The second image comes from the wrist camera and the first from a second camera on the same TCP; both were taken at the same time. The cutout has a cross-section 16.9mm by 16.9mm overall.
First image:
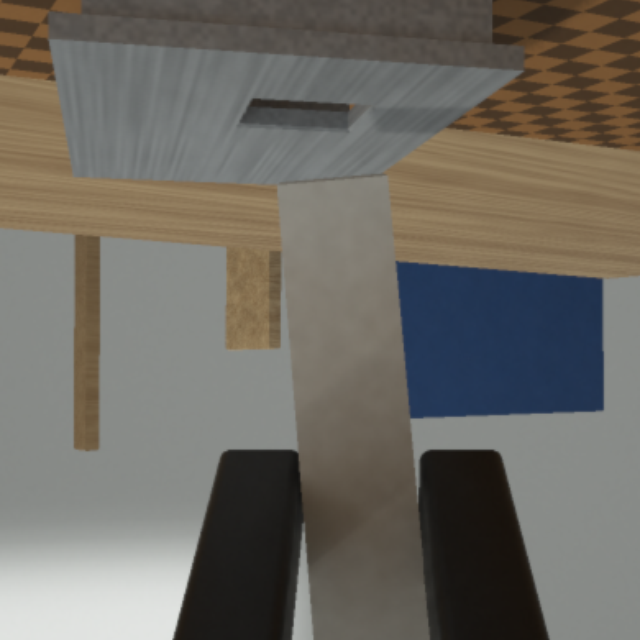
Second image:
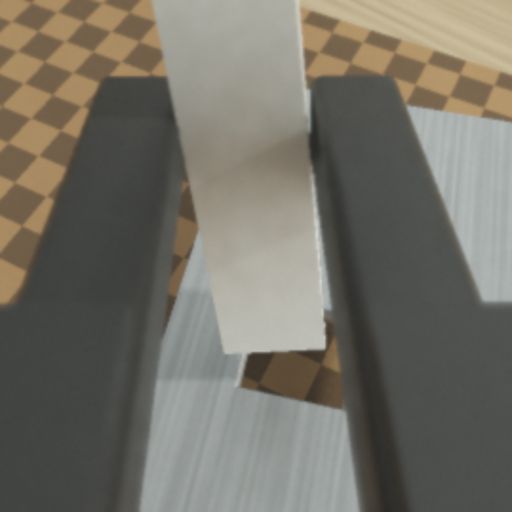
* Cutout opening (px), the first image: (304,116)
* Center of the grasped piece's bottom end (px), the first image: (333,190)
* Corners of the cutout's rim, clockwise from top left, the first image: (254,99), (373,106), (348,131), (239,126)
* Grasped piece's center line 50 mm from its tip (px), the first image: (363,533)
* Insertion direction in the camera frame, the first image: [0.00, -1.00, 0.02]
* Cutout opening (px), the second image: (299,348)
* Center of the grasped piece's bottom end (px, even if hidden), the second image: (273,305)
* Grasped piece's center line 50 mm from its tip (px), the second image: (245,100)
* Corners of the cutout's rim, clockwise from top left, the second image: (260,293), (357,313), (342,408), (237,384)
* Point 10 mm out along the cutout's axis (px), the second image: (300,311)
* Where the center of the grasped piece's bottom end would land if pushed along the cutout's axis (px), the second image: (273,345)
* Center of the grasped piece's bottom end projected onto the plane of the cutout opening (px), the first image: (333,117)

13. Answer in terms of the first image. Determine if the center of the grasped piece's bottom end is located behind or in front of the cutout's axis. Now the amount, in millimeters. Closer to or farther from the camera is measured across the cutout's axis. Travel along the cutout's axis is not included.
Behind, 0.3 mm

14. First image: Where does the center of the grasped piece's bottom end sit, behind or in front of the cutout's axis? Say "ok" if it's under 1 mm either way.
ok

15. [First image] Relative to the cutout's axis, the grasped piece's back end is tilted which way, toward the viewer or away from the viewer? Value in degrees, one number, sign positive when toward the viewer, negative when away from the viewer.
+5

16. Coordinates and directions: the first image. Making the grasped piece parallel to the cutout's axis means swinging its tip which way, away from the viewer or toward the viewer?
Toward

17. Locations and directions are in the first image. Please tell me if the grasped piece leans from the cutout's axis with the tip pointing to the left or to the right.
Left

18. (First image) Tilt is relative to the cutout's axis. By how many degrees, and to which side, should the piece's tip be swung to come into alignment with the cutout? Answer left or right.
5 degrees, right

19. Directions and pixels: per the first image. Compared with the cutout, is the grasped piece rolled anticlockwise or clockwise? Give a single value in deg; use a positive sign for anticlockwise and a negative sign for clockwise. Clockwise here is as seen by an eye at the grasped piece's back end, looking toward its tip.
+13

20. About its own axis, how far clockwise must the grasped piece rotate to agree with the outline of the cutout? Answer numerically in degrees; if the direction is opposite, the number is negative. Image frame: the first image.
+13

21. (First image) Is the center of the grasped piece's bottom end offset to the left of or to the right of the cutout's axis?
Right

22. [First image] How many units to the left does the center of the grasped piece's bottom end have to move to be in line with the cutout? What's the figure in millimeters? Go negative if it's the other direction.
+4.3

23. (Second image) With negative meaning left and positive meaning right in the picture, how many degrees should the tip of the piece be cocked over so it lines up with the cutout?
-5°
